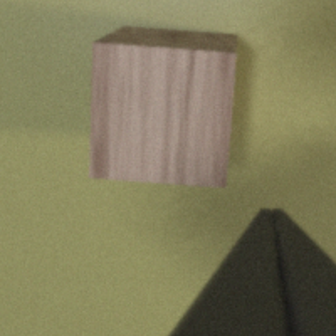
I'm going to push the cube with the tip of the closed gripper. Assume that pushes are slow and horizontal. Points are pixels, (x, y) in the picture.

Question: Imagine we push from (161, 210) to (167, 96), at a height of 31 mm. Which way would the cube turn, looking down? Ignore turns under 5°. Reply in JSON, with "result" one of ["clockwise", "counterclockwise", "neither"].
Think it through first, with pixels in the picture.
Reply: In the picture, it goes mostly up.
The center of mass is at (170, 99). Projected to the push's height, it's at (167, 104).
The push's line passes through the center of mass.
Pushing up, through the center of mass, slides it with almost no turn.
Answer: {"result": "neither"}
